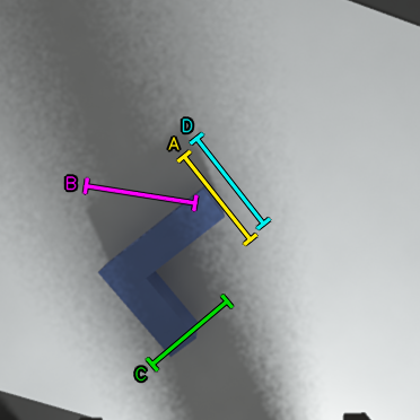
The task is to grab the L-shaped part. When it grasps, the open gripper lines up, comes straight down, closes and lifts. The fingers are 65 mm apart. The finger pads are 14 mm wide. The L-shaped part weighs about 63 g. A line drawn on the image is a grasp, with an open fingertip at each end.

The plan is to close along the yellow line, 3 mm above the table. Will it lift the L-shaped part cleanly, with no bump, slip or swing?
Yes.
